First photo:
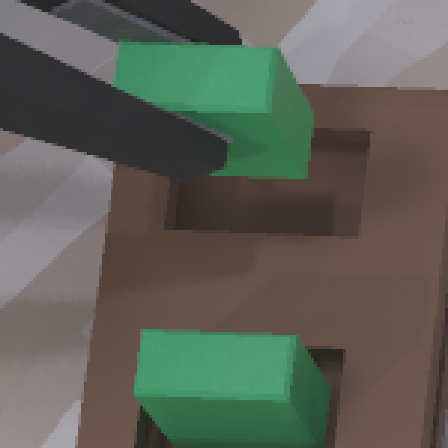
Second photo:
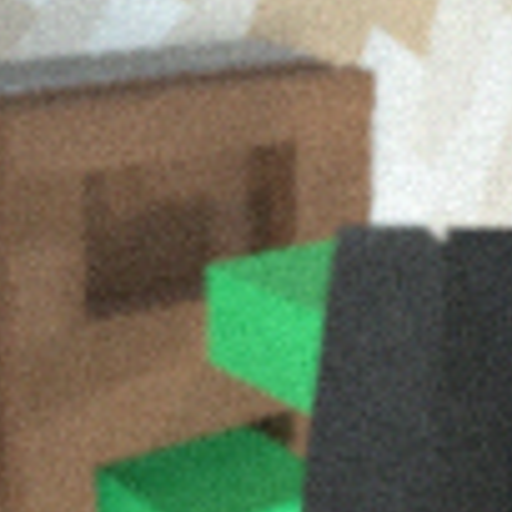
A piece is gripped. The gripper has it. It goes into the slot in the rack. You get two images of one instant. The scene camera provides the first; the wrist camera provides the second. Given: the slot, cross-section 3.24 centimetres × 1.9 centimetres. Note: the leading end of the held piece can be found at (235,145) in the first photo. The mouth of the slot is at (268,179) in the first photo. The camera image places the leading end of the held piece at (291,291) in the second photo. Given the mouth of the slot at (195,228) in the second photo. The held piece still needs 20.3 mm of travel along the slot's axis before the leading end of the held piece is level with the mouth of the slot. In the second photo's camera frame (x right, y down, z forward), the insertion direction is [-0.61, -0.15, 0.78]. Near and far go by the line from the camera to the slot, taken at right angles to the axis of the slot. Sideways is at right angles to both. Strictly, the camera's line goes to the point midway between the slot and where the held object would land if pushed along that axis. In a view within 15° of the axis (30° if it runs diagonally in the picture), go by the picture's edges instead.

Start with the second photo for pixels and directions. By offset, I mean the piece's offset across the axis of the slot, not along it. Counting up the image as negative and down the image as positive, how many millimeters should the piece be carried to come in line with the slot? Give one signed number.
-2.6 mm

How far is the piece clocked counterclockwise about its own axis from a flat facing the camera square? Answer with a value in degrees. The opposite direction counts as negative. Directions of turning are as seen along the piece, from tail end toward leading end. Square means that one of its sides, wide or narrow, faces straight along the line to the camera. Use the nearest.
28.8

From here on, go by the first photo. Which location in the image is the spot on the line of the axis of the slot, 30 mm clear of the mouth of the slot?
(224,104)

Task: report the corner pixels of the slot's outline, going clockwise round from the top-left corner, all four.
(178,123), (371,130), (359,237), (163,229)

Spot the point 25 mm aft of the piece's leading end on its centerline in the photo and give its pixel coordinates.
(196,79)

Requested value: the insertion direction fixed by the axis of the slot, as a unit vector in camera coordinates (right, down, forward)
[0.02, 0.30, 0.95]

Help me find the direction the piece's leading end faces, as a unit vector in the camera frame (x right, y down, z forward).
[0.02, 0.29, 0.96]

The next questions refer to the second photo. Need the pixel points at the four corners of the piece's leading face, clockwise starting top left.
(209,269), (367,235), (365,310), (210,351)

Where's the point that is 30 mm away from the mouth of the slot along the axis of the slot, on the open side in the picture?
(349,290)

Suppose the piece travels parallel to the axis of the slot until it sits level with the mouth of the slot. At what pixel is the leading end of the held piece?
(193,249)

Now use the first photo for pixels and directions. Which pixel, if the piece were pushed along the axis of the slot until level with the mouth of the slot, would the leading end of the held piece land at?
(264,195)
